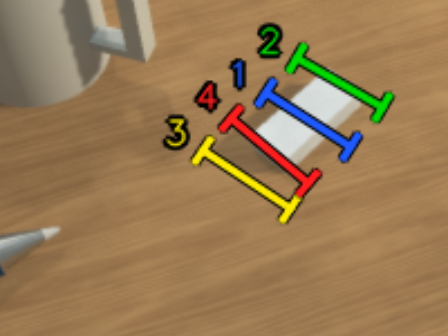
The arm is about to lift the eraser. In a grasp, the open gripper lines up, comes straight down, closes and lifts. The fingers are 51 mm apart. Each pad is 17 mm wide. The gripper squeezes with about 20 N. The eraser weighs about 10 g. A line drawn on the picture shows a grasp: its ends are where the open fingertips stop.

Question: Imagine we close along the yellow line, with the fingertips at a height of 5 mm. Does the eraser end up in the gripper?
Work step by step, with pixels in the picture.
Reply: Open fingertips: (202, 150) and (290, 208)
Way in: clear.
Between the pads: nothing. They close 8 mm to the side of it.
Answer: No.
